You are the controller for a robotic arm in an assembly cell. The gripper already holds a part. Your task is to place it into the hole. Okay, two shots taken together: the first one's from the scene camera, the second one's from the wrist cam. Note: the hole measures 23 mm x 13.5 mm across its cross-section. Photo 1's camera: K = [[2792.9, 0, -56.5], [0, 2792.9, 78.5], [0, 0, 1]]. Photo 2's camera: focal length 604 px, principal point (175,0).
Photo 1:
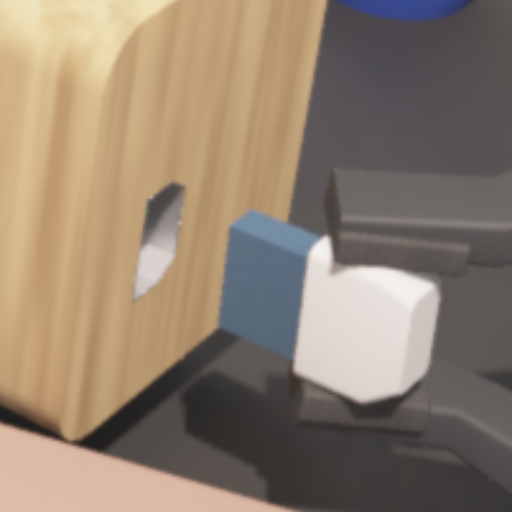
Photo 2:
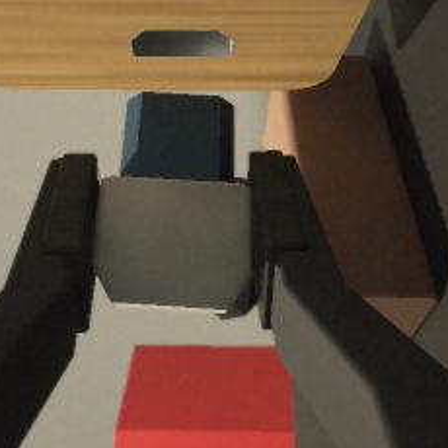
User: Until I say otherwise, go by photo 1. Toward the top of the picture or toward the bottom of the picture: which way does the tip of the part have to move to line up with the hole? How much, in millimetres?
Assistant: Down, 2.2 mm
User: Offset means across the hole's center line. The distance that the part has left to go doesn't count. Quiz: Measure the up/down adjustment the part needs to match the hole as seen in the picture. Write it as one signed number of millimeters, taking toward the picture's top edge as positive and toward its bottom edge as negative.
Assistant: -2.2 mm
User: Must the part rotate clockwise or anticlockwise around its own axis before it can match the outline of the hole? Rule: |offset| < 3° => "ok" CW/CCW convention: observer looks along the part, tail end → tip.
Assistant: ok
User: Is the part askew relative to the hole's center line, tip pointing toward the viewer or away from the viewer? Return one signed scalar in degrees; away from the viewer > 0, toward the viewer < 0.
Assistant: 2
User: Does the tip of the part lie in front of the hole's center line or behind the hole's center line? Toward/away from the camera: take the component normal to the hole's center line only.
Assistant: Behind
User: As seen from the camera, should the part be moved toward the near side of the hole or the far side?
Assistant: near
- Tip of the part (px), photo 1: (240,262)
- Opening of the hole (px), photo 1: (159,236)
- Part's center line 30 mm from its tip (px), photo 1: (380,321)
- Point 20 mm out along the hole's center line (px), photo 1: (249,279)
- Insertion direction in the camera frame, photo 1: [-0.80, -0.37, 0.48]
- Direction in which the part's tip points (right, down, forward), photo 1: [-0.80, -0.33, 0.51]
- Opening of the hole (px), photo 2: (181,43)
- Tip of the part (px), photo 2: (181,104)
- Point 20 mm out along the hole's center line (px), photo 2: (181,128)
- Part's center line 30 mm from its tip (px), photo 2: (172,259)
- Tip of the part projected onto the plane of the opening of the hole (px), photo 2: (181,36)
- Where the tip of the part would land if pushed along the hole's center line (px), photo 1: (170,228)
